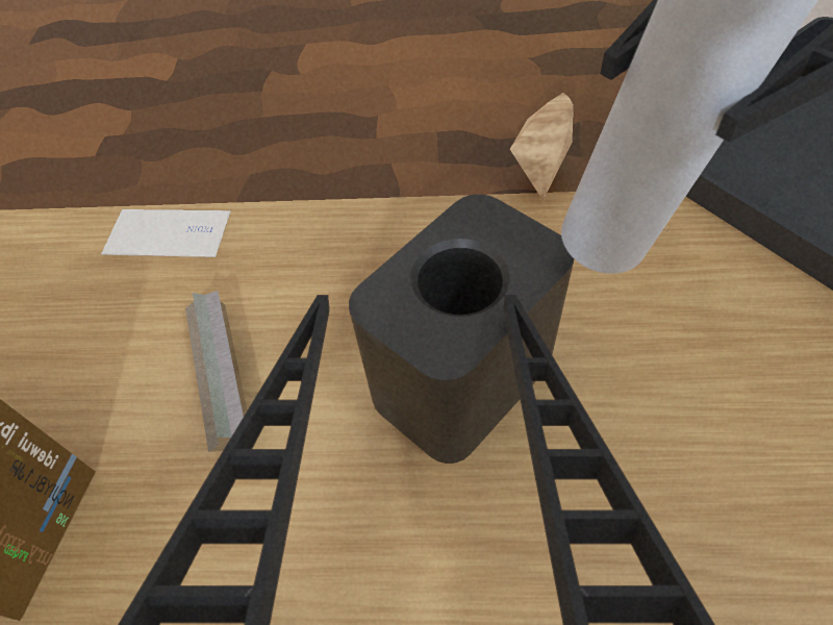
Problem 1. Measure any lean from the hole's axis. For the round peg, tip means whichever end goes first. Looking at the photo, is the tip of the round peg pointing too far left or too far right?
It's pointing too far left.
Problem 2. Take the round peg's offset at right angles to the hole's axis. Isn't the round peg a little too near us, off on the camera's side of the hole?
No
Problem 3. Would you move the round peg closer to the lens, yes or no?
Yes
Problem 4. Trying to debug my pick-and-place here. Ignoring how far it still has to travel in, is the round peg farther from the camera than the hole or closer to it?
Farther
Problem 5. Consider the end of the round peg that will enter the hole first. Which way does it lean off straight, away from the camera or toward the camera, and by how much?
Away from the camera, 5°
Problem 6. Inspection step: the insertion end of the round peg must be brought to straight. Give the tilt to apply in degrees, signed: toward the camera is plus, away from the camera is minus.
5°
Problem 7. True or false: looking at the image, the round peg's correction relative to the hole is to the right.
False
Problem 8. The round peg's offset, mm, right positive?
40.4 mm
